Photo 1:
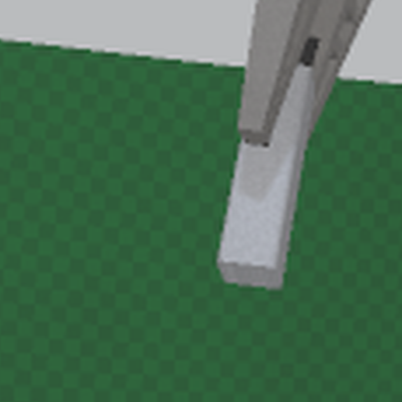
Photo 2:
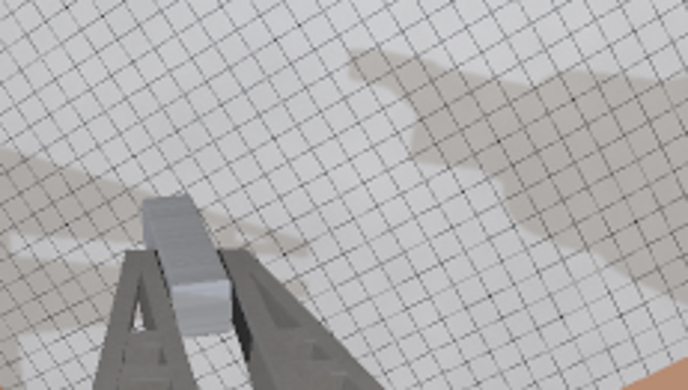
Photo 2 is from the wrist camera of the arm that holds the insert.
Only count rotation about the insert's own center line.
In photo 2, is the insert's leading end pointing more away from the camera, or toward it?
away

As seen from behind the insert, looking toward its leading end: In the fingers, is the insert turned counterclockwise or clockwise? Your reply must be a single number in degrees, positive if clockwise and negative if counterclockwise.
-6

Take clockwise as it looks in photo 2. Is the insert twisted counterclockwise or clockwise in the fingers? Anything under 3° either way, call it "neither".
counterclockwise

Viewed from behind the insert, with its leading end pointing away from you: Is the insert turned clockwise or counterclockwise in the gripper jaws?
counterclockwise

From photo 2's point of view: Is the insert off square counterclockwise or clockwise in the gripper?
counterclockwise
